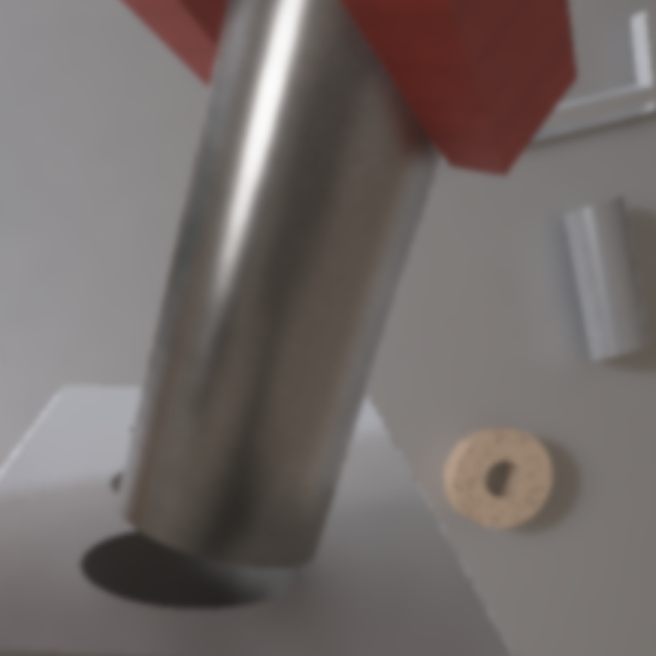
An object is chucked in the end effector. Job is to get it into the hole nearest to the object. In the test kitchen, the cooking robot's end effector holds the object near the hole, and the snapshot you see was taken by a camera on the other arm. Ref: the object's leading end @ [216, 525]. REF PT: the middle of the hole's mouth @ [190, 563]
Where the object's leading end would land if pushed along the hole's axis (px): [214, 557]
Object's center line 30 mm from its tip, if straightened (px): [237, 51]

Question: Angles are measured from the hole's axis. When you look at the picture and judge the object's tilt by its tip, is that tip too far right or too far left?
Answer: The tip is too far left.

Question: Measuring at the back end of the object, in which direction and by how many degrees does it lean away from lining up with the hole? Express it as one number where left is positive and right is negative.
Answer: -12°

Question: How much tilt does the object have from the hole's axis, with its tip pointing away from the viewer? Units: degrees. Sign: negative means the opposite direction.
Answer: -1
